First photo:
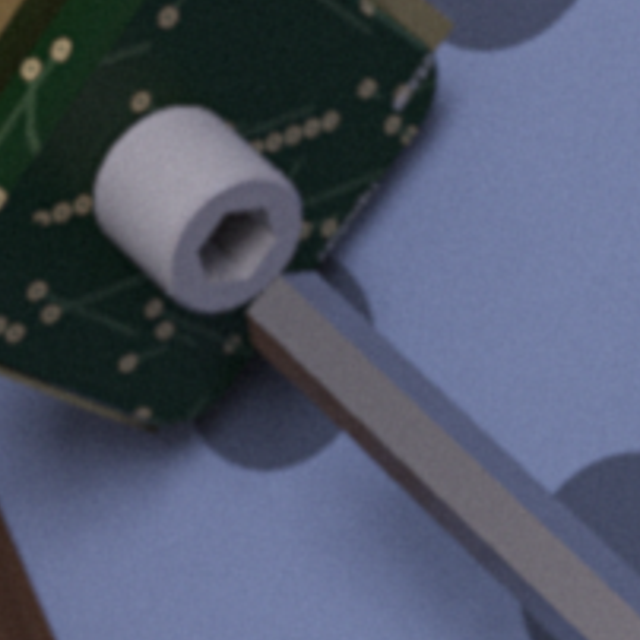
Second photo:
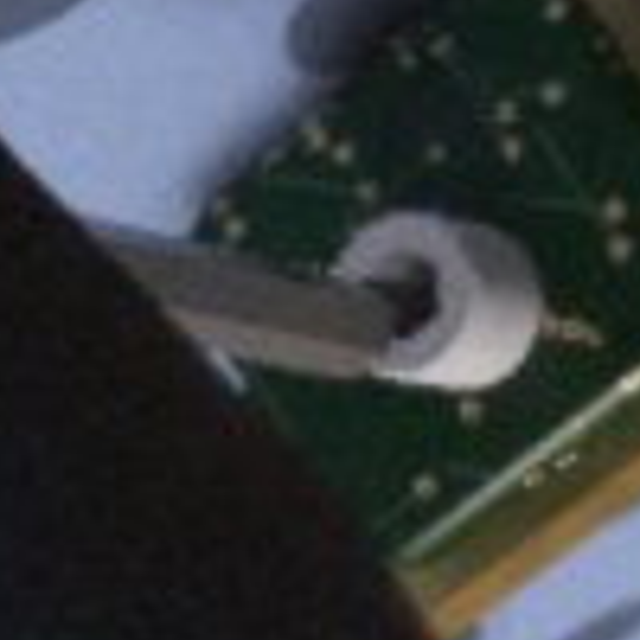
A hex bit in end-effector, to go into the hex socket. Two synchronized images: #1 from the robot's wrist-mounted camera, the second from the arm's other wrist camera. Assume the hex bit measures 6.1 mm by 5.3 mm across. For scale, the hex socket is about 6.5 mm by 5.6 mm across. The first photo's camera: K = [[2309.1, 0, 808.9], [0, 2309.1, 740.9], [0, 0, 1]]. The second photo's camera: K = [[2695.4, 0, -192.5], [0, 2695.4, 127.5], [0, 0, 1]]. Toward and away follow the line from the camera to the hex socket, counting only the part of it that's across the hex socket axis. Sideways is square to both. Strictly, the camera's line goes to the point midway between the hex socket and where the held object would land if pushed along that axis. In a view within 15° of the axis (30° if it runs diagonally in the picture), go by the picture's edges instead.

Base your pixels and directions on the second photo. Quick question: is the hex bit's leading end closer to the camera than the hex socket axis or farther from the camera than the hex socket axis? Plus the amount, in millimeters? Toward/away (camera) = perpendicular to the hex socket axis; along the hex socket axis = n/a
closer, 3 mm
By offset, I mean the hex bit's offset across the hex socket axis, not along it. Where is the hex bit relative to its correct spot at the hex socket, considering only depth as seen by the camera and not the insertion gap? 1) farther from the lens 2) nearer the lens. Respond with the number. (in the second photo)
2
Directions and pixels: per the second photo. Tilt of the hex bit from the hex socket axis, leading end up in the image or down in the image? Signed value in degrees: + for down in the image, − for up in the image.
1.9
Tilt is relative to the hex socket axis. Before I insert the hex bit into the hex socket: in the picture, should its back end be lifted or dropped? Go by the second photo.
Dropped
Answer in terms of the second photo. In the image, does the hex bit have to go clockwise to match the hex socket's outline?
No.
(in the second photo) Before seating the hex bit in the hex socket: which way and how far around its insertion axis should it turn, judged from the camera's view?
counterclockwise 6.6°
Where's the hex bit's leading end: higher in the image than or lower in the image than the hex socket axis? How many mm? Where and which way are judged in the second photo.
lower, 3 mm
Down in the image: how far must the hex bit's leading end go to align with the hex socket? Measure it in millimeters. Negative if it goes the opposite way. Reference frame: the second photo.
-3
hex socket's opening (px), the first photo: (237, 245)
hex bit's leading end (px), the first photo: (280, 305)
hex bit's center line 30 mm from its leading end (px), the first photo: (586, 596)
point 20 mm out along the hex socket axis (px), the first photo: (421, 417)
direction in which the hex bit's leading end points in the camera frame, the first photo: [-0.69, -0.64, 0.34]
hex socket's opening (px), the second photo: (400, 293)
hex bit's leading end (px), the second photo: (357, 331)
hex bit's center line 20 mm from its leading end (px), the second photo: (165, 288)
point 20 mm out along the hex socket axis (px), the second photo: (224, 261)
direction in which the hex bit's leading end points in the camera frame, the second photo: [0.69, 0.17, 0.71]
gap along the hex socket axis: 9 mm
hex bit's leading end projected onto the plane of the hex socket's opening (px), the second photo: (433, 343)
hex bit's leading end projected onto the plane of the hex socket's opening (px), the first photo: (198, 227)
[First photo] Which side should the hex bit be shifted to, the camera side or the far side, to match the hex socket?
The far side, 4 mm.
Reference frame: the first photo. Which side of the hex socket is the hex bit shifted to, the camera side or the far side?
The camera side, 4 mm.
